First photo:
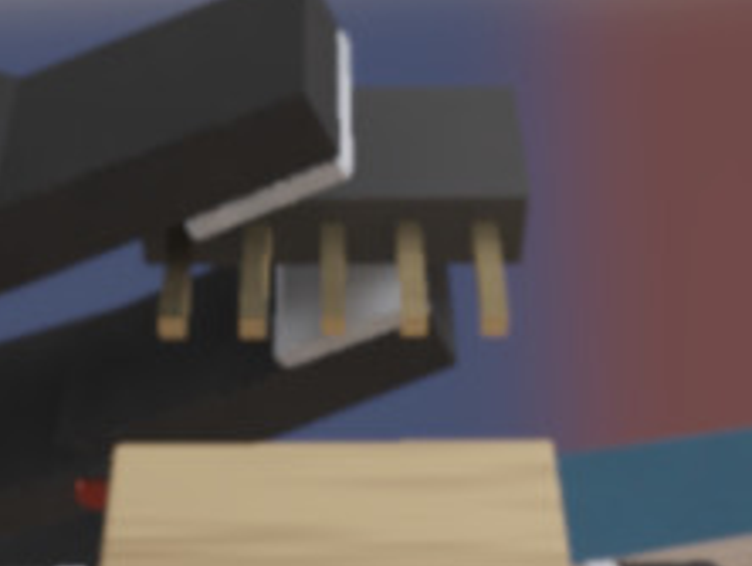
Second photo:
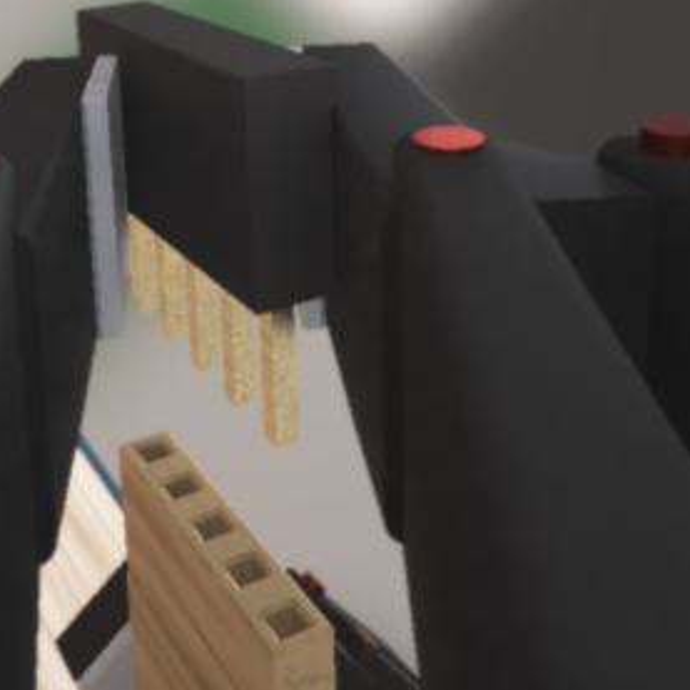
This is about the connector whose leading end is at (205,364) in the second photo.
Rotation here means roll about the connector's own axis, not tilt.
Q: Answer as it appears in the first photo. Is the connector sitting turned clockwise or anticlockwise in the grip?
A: Clockwise

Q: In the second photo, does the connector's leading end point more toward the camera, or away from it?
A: Away

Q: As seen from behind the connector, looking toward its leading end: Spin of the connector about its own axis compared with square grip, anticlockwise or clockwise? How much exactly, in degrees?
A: 25° anticlockwise

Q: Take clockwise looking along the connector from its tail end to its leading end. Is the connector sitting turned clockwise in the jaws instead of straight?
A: No
